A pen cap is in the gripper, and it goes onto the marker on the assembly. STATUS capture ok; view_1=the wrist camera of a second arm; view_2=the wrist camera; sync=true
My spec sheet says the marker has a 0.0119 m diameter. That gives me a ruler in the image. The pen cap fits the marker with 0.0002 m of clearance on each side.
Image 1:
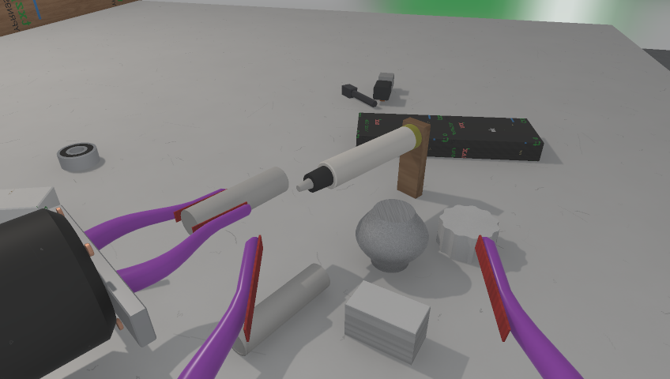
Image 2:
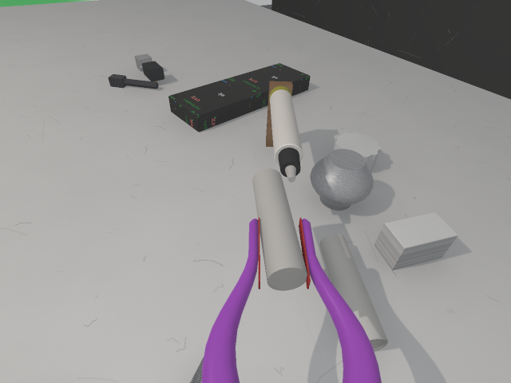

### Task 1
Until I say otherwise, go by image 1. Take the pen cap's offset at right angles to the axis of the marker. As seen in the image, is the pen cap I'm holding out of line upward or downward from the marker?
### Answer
upward
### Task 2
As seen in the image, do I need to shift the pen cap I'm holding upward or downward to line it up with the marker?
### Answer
downward
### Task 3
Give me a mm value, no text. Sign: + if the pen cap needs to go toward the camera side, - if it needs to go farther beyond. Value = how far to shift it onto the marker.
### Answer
9.4
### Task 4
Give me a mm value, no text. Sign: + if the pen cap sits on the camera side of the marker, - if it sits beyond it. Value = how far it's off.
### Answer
-9.4
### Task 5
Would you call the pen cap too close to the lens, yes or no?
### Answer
No
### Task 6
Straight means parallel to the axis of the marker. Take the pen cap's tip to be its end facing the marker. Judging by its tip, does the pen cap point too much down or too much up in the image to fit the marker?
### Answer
up
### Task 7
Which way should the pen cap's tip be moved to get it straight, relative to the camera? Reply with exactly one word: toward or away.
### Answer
toward
